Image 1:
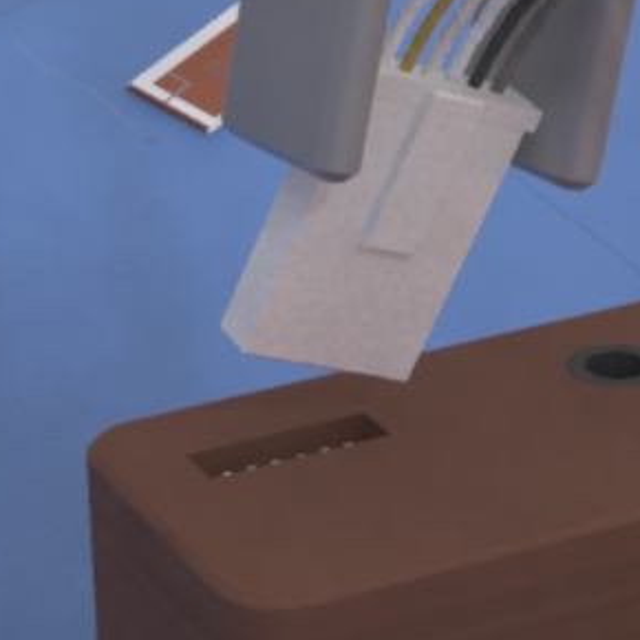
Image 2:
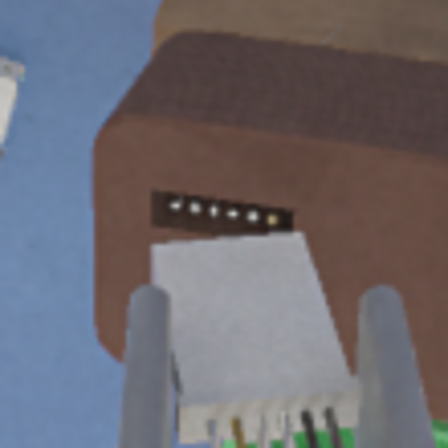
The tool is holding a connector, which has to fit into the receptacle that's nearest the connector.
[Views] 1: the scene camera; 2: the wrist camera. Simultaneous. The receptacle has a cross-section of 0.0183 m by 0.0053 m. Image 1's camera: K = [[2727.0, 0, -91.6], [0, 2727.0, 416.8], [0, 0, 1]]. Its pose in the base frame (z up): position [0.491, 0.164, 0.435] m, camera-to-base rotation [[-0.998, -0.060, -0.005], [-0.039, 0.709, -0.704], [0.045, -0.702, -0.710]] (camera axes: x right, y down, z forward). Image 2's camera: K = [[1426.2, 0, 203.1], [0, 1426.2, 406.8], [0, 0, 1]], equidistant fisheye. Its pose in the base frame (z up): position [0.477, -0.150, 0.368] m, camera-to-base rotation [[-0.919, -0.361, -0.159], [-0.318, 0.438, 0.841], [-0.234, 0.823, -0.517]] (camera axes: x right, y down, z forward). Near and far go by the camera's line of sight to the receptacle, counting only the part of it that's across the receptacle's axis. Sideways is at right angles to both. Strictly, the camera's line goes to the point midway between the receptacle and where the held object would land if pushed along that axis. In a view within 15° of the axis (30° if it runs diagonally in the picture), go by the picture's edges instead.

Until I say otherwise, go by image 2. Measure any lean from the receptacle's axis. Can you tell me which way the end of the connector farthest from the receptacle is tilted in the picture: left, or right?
Right

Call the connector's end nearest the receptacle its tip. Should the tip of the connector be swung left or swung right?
It should be swung right.

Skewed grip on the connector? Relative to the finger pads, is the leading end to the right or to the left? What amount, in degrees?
Left, 9°

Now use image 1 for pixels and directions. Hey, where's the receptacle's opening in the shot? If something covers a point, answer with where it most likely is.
(288, 444)

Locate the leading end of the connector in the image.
(312, 356)

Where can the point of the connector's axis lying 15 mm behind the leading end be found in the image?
(379, 210)

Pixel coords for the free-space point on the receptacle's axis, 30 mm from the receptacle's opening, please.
(282, 137)

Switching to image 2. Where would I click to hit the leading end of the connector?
(226, 253)

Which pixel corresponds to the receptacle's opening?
(220, 218)

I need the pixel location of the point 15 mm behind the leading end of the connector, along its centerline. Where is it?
(248, 336)

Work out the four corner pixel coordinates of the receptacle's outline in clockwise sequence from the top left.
(150, 189), (294, 210), (291, 247), (149, 225)

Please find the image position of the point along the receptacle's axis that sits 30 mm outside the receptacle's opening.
(157, 349)

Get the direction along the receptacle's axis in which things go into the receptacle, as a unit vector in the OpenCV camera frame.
[0.24, -0.58, 0.78]

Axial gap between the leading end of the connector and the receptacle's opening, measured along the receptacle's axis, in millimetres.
8.4 mm

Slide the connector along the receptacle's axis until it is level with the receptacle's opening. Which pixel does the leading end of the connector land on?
(241, 220)

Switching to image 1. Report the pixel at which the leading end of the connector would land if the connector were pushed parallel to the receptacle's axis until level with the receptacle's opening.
(314, 438)

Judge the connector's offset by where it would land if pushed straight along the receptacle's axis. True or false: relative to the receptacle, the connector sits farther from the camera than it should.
True
